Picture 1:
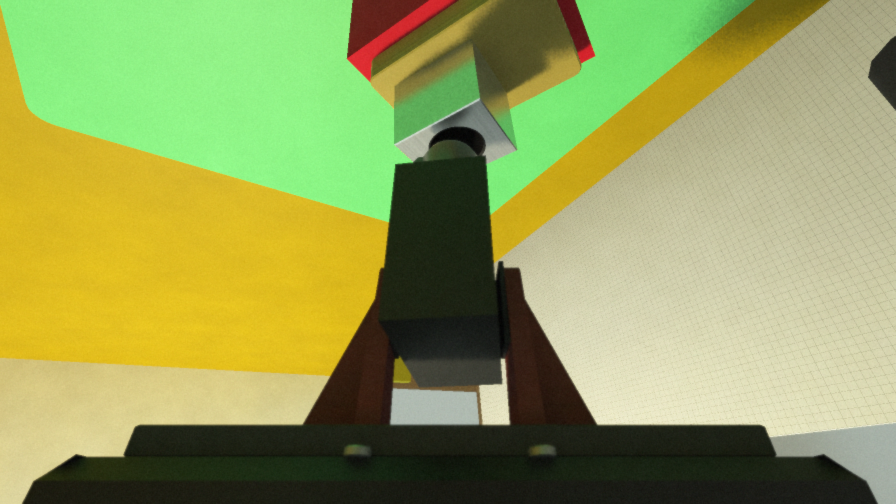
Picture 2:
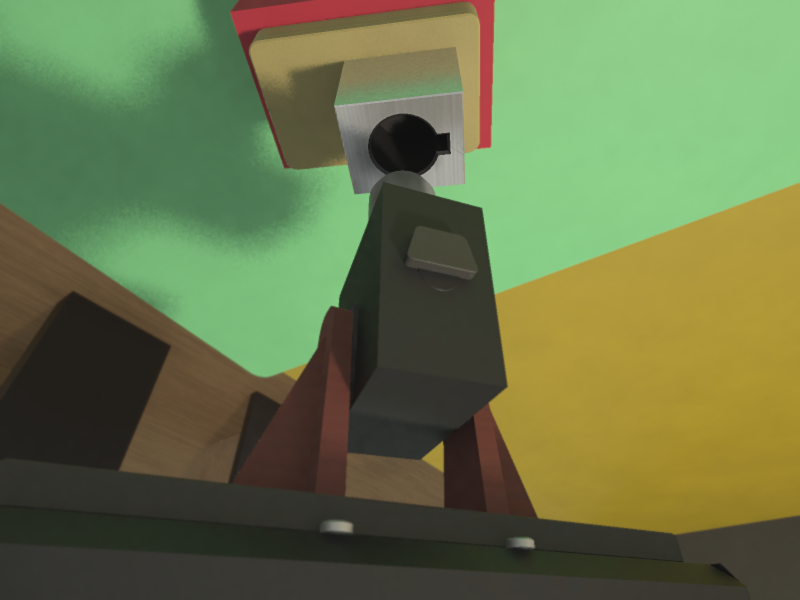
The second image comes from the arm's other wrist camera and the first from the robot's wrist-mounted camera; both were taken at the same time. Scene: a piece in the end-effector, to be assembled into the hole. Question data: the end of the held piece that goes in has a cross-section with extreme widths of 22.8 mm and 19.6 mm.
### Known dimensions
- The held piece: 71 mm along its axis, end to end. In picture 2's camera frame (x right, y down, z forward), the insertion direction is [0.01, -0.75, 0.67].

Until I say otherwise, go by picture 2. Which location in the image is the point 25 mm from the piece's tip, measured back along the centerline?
(402, 257)
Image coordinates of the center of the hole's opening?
(403, 148)
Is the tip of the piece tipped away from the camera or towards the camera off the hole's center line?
Towards
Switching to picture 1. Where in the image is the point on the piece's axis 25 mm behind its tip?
(450, 214)
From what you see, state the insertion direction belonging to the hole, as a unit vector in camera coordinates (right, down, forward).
[-0.06, -0.87, 0.49]
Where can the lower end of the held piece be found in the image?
(450, 158)
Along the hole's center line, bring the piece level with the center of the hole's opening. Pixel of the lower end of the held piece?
(448, 134)
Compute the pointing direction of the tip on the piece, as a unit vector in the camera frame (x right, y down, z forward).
[0.00, -0.82, 0.58]
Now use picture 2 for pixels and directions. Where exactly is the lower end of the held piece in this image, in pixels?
(402, 193)
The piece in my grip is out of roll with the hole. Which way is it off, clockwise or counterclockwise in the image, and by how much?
Clockwise, by 25°.
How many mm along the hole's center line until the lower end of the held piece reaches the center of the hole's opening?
11.7 mm
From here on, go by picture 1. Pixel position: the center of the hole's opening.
(457, 148)
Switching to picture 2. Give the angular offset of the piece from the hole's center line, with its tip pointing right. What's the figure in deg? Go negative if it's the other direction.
-1
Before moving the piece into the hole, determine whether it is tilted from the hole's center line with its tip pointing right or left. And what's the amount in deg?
1° left
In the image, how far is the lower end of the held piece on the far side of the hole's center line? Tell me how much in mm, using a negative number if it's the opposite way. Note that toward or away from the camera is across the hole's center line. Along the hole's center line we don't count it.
7.9
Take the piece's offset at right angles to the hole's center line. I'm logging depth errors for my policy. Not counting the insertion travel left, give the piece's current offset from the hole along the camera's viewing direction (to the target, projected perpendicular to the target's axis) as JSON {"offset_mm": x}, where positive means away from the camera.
{"offset_mm": 7.9}
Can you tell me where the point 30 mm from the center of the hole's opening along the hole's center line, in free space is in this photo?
(402, 209)
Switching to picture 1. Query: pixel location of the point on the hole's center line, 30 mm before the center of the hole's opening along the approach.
(463, 214)
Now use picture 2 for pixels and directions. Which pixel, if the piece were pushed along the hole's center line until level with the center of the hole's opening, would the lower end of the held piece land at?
(402, 171)
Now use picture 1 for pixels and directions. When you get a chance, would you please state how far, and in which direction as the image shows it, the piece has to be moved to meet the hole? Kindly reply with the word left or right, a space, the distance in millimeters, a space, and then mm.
right 2.7 mm
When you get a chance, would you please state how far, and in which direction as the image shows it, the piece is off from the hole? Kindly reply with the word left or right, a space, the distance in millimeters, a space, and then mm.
left 2.7 mm
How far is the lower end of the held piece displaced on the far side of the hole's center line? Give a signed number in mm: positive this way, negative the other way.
-7.4
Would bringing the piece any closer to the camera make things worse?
Yes
